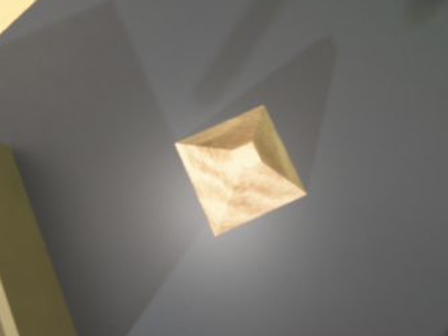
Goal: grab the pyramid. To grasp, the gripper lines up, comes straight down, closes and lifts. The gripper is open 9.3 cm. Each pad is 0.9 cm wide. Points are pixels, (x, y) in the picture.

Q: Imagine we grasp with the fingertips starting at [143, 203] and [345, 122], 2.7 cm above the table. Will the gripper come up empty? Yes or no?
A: No
